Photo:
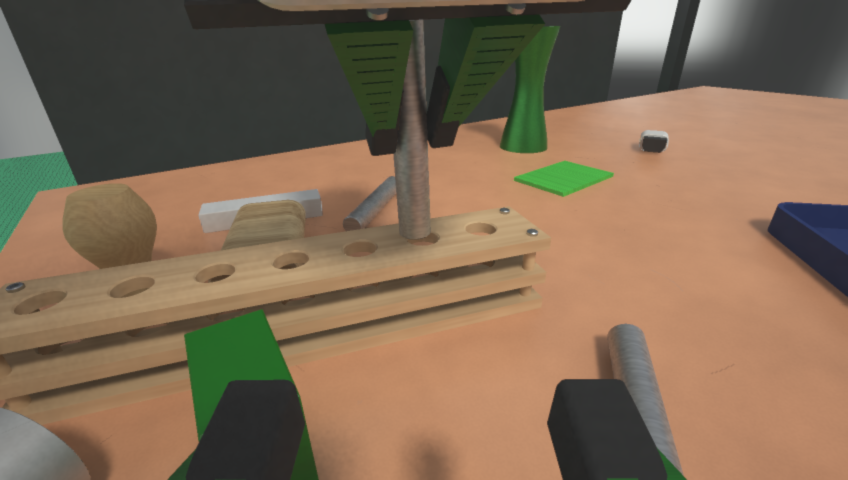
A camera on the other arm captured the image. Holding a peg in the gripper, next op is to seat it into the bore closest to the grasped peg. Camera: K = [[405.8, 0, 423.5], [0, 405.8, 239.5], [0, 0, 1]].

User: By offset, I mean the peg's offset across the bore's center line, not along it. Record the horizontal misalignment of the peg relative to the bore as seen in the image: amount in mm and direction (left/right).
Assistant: 3 mm left
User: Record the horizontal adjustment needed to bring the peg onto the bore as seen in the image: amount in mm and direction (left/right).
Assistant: 3 mm right
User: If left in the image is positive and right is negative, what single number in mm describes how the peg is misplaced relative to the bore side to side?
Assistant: +3 mm
